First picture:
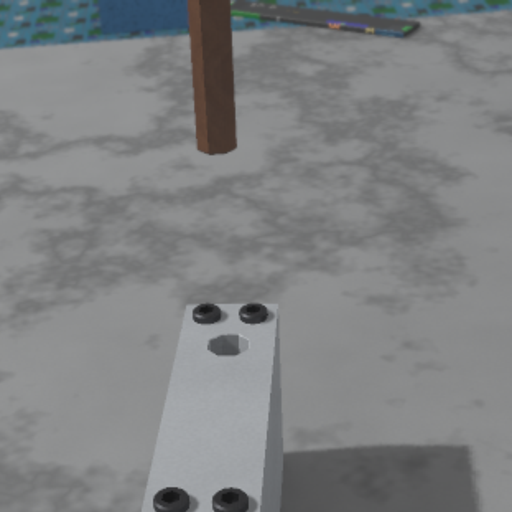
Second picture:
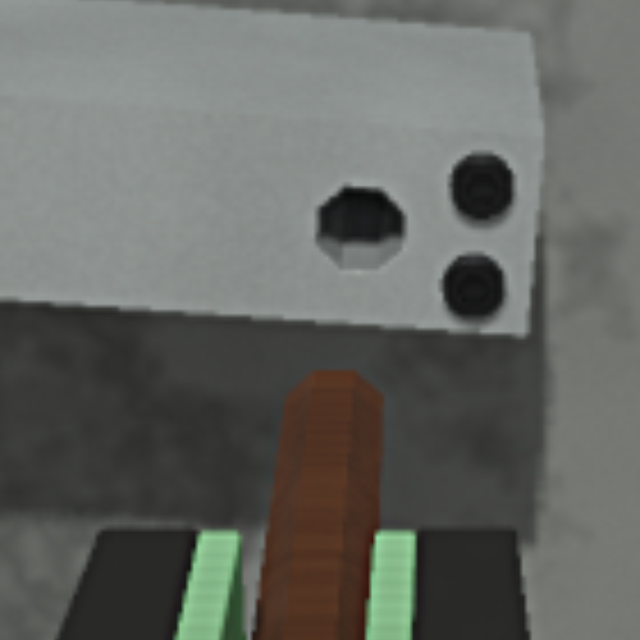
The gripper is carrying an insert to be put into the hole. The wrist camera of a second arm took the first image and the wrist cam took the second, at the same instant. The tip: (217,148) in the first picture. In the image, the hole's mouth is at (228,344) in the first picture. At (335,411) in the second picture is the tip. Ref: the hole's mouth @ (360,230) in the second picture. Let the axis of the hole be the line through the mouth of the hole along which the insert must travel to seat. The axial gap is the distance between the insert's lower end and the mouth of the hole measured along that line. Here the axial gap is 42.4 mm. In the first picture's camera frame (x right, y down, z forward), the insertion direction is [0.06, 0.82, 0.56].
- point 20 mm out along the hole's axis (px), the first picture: (223,257)
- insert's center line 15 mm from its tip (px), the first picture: (212,67)
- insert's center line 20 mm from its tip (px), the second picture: (324,532)
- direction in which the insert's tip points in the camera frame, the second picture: [-0.06, -0.32, 0.94]
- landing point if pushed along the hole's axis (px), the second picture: (360,232)
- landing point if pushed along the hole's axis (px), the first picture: (229,344)
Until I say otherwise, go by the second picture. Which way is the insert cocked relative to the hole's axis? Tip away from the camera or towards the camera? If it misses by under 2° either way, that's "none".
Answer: none
